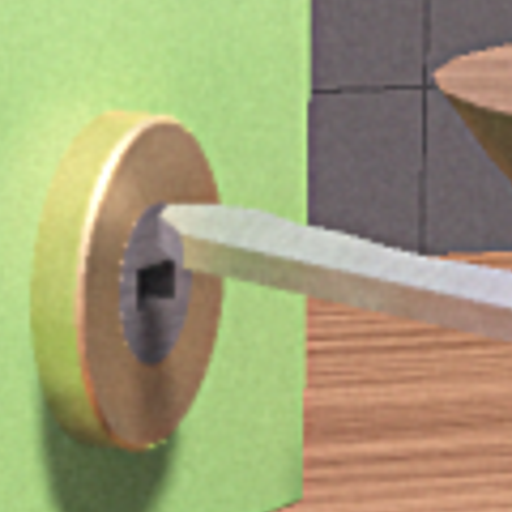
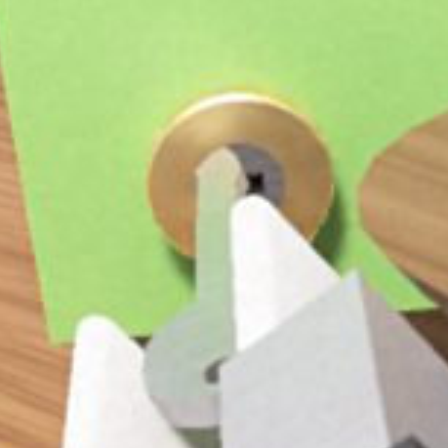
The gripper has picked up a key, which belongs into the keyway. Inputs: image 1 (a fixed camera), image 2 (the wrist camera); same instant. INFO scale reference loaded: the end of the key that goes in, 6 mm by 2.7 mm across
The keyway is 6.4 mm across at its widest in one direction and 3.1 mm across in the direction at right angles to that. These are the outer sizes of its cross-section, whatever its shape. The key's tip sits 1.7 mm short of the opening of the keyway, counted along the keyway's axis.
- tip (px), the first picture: (165,225)
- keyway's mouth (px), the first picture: (155,284)
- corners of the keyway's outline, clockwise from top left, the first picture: (136,269), (174,257), (174,299), (136,311)
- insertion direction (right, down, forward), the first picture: [-0.90, -0.15, 0.41]
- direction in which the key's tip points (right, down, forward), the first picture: [-0.89, -0.26, 0.37]
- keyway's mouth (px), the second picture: (239,186)
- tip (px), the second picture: (223,158)
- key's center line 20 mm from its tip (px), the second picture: (224,239)
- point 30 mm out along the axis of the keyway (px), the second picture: (245,287)
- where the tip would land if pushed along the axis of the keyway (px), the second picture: (222,154)
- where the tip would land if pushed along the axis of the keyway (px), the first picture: (145,223)

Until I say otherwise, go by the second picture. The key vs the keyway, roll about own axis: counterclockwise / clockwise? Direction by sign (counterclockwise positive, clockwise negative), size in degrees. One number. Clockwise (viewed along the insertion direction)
+17.3

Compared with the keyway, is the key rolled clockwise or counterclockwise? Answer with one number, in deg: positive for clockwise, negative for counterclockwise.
-17.3

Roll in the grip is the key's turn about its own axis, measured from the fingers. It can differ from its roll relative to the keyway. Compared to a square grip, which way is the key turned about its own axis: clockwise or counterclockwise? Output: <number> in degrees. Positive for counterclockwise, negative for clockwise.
-17.3

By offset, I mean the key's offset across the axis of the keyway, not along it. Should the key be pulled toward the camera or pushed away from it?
pushed

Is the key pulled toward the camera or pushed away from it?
pulled

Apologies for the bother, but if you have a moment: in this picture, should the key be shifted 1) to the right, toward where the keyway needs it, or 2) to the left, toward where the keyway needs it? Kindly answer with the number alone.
1

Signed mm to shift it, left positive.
-2.0 mm

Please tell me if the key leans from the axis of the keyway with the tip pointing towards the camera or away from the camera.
towards

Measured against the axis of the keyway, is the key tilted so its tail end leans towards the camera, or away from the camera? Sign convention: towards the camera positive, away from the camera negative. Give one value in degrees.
-6.8

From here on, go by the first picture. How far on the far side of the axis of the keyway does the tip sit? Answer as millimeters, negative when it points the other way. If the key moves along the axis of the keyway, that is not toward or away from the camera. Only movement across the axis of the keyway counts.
-2.6

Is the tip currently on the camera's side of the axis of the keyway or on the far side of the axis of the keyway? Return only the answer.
camera's side
